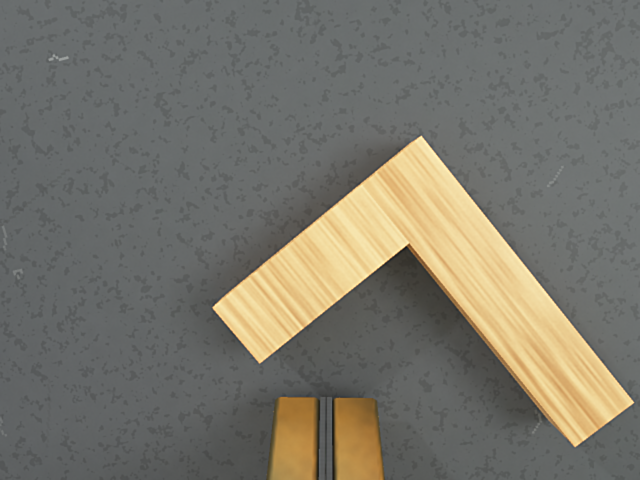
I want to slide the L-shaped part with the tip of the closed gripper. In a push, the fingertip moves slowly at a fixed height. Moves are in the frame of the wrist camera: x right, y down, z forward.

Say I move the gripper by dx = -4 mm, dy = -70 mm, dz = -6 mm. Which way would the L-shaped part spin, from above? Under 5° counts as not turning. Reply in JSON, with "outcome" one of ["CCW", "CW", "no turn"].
{"outcome": "CW"}
